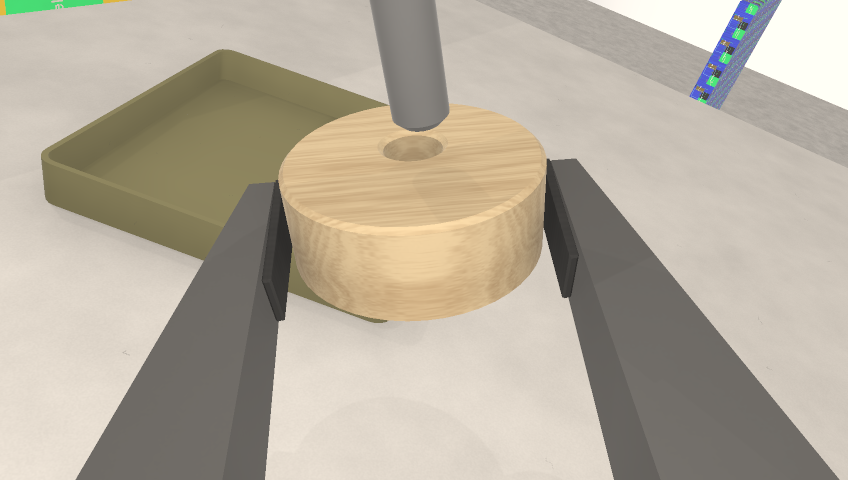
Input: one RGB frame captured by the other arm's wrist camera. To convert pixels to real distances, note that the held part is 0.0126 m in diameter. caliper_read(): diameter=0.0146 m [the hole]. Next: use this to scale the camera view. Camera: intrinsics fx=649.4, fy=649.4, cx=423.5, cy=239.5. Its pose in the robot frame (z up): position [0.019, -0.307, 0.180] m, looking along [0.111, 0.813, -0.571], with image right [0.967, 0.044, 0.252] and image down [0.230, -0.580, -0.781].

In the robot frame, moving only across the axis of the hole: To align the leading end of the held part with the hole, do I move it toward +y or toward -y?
+y
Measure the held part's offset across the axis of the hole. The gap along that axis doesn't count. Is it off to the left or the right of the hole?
right
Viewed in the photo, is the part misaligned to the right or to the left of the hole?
Right
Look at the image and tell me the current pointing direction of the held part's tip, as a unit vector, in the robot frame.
[0.39, 0.04, -0.92]
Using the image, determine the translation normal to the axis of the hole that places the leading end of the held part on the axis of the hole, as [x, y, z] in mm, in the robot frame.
[-3.4, 11.5, -1.1]
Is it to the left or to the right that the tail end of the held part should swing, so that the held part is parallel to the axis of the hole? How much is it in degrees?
5° right
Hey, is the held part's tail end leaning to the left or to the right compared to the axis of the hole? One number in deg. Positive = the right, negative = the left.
-5
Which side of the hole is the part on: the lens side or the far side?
the lens side
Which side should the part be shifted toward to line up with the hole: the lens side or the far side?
the far side
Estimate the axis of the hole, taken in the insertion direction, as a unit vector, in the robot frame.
[0.31, 0.00, -0.95]
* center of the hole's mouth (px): (412, 144)
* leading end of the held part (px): (422, 122)
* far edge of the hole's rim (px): (411, 131)
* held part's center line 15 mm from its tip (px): (411, 56)
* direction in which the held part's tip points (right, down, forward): [0.14, 0.78, 0.60]
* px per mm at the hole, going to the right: 4.1
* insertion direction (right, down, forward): [0.06, 0.81, 0.58]
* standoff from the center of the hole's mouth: 1.11 cm
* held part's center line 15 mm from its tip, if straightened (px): (417, 54)
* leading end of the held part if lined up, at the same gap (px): (409, 101)
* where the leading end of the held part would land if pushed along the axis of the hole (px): (425, 167)
